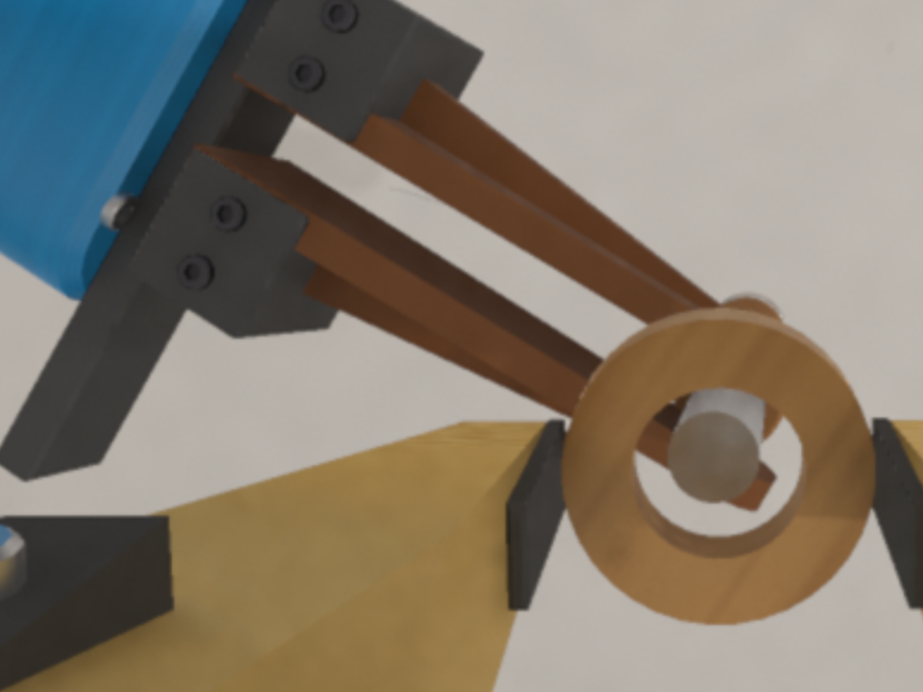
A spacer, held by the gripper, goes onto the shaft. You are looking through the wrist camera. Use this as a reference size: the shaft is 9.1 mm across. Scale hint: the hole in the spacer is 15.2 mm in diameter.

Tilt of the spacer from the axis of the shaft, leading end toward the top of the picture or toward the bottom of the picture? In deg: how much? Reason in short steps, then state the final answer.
Leading end at [718, 455]
10 mm back along its center line: [718, 488]
If it were straight, that would be at [712, 478]
The difference has a component of 9.6 px toward the bottom of the picture
At about 11.93 px/mm, that's 9.6 / 11.93 = 0.8 mm
Its back end leans asin(0.8 / 10) = 5° that way, so its leading end points toward the top of the picture
=> Up, 5 deg
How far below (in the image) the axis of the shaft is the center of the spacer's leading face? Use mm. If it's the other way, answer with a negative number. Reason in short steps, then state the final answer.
Leading end at [718, 455], shaft at [713, 457]
Gap along the axis ≈ 9.0 mm
Pushed straight on, it lands at [723, 437]
Its miss has a component of 20.7 px toward the top of the picture
Scale that way ≈ 10.17 px/mm
Offset = 20.7 / 10.17 = 2.0 mm
=> -2.0
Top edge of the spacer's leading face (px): [718, 307]
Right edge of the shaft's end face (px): [759, 458]
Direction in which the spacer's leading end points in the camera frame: [0.01, -0.11, 0.99]
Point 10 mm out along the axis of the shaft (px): [707, 479]
